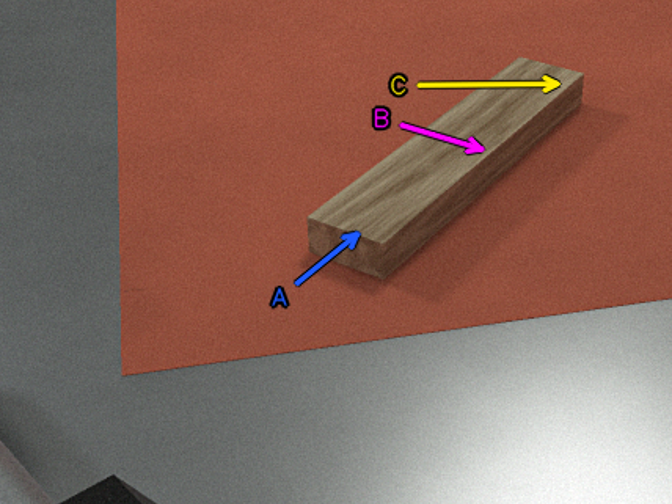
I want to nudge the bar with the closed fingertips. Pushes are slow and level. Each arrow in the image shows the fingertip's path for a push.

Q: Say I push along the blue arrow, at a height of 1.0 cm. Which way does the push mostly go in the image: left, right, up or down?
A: right

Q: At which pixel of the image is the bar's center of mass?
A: [460, 153]

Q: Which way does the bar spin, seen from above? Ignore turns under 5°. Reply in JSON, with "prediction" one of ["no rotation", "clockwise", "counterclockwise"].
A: {"prediction": "no rotation"}
